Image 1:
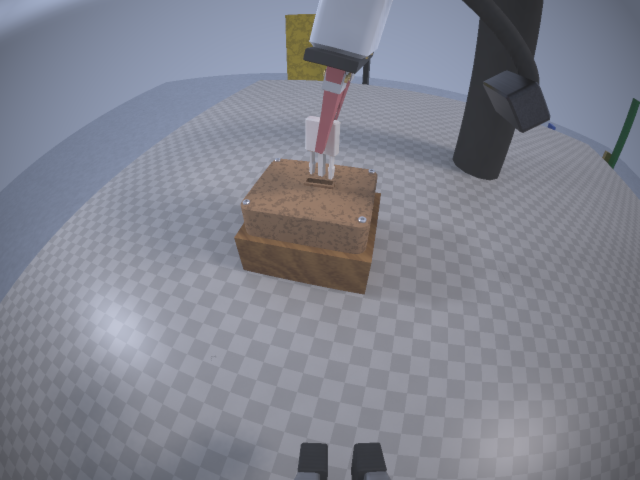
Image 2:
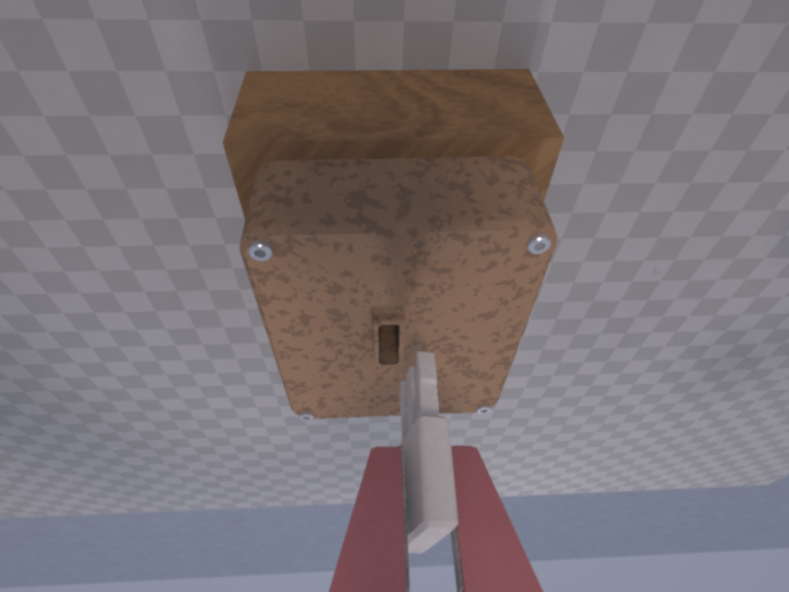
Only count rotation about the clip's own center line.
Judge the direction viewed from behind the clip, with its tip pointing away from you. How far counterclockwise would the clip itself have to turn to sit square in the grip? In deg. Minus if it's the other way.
15

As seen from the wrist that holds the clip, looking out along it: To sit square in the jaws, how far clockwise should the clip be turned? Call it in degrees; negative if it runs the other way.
-15

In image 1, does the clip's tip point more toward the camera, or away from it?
Away

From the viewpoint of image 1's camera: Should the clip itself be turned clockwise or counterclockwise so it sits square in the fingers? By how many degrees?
15 deg counterclockwise

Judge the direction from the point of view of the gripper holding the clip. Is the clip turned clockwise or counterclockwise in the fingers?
Clockwise
